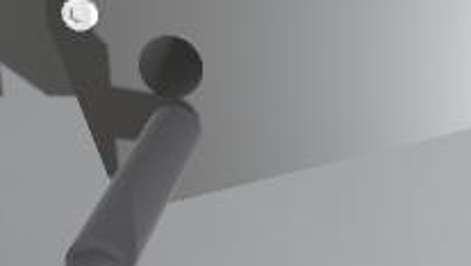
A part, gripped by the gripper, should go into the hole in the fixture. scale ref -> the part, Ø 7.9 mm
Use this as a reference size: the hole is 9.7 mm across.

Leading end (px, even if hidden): [177, 126]
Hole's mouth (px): [170, 67]
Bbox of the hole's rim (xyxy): [138, 35, 203, 98]
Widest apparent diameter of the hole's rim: 67 px
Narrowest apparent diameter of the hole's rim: 60 px
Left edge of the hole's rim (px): [138, 67]
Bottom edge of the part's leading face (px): [179, 145]
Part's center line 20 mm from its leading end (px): [139, 194]
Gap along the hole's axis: 1.4 mm
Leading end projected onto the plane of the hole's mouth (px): [179, 124]
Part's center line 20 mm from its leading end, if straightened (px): [137, 170]
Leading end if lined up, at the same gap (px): [168, 69]
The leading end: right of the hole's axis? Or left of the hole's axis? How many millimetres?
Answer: 0.5 mm right
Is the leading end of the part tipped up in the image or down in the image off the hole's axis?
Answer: Up
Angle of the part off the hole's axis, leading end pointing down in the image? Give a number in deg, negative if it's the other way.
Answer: -10
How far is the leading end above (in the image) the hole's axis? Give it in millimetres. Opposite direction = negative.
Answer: -8.8
